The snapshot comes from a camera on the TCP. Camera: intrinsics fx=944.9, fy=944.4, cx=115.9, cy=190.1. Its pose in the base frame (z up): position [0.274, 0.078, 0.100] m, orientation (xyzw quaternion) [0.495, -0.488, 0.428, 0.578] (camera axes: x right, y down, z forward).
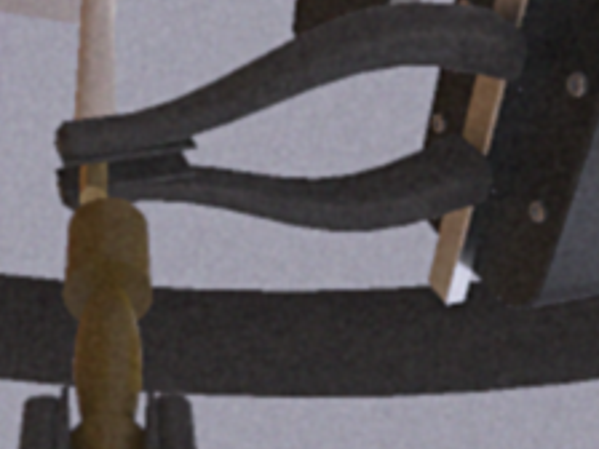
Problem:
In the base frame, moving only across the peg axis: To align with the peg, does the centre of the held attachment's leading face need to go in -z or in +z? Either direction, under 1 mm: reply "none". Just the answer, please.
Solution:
-z
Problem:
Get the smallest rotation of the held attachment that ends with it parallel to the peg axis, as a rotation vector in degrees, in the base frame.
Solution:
[0, 0, 0]
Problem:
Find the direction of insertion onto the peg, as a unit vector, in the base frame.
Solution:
[0.43, -0.90, -0.07]
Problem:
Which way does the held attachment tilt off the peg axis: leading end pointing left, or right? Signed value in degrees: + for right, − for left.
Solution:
0.0
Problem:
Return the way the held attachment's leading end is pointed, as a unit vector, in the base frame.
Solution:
[0.43, -0.90, -0.07]
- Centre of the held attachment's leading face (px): (108, 230)
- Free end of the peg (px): (93, 198)
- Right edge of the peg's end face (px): (107, 198)
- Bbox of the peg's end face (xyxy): [79, 187, 106, 209]
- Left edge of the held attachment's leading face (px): (67, 229)
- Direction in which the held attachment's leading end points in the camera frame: [-0.01, -0.56, 0.83]
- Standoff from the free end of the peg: 11.5 mm
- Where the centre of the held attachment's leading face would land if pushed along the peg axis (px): (108, 197)
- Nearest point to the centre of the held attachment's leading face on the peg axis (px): (92, 230)
